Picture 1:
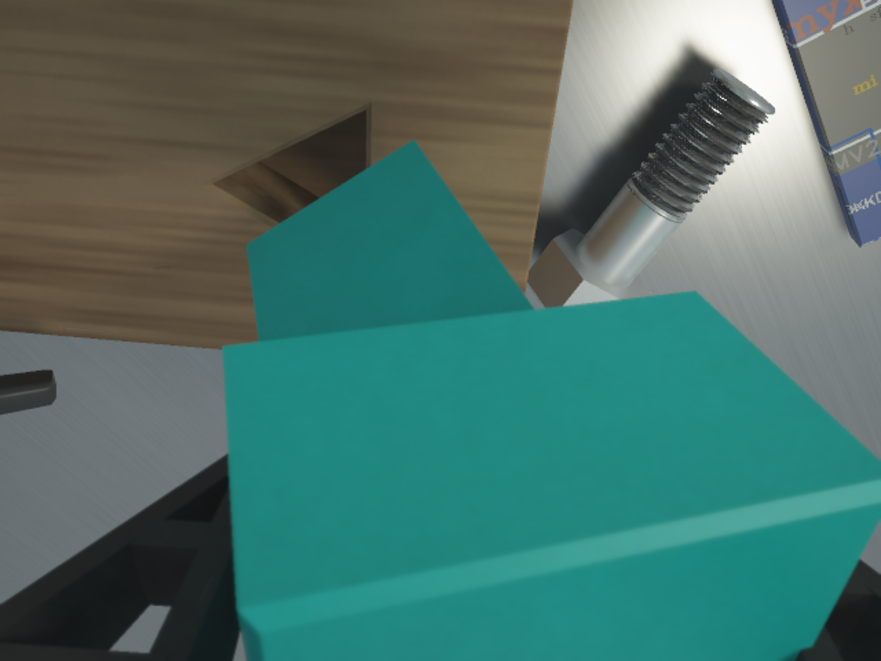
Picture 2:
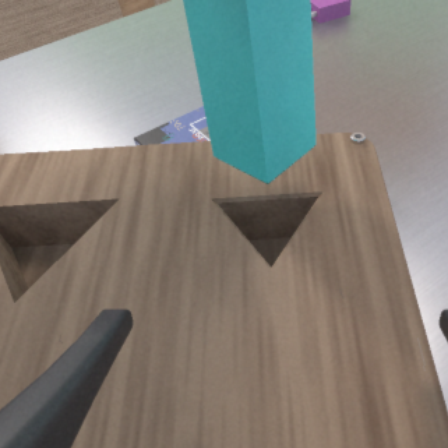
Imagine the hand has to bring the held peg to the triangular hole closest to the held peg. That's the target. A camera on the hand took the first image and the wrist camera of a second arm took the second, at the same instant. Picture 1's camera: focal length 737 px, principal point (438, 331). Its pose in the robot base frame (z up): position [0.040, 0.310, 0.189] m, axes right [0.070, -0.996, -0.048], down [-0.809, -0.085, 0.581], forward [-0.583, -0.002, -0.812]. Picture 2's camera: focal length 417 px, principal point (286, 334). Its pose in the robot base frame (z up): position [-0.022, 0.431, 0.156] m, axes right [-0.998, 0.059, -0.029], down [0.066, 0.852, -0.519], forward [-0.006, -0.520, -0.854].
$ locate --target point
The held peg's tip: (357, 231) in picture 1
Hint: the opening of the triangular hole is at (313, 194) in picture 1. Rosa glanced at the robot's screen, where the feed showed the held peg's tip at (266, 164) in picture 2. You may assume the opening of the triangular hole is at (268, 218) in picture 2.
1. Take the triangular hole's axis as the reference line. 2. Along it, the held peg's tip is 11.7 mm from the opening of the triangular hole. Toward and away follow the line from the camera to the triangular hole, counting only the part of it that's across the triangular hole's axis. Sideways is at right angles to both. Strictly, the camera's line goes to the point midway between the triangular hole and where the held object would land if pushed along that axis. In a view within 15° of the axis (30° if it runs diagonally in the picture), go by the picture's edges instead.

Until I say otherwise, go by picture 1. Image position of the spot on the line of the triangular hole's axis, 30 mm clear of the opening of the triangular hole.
(275, 281)
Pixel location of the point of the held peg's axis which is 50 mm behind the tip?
(434, 421)
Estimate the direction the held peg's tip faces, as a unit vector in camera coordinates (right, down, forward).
[-0.27, -0.54, 0.80]
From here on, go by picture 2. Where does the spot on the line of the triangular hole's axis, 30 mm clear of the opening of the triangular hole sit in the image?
(260, 124)
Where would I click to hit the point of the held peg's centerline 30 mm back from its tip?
(251, 39)
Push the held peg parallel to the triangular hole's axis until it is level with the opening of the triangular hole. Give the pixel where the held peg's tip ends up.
(268, 196)
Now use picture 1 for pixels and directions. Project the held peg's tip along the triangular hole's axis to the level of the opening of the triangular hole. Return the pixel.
(366, 201)
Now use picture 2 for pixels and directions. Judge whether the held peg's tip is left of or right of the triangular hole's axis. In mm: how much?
Right, 1 mm
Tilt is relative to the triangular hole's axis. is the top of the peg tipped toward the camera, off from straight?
no
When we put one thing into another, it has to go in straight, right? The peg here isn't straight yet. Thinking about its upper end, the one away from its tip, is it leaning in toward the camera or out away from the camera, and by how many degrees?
Out away from the camera, 18 degrees.
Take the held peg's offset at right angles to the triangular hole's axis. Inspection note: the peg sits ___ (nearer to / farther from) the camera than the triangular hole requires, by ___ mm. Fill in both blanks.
Farther from, 10 mm
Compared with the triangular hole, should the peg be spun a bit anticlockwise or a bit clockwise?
clockwise
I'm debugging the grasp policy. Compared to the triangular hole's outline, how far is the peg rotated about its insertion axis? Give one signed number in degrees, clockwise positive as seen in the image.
-2°
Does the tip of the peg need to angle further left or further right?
Further left
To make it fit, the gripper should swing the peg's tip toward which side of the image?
Left
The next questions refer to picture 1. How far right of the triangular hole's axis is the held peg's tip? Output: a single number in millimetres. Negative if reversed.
9
